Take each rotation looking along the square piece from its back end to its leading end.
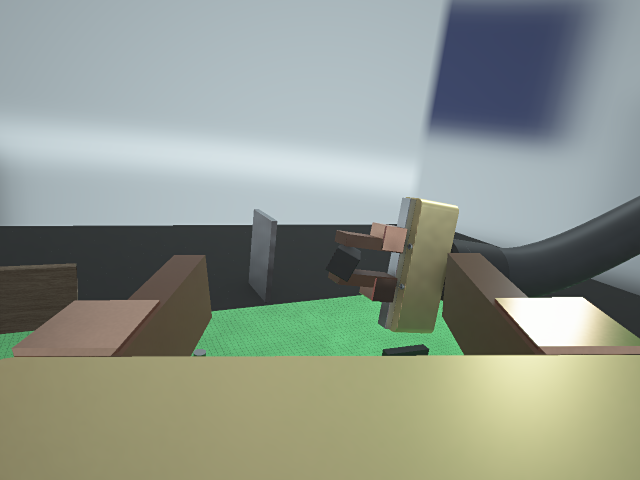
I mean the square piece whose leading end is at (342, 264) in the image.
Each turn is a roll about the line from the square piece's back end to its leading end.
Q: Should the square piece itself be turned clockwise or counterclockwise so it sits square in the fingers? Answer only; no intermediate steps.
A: clockwise
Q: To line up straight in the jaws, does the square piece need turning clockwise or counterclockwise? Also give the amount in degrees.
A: clockwise, 19 degrees
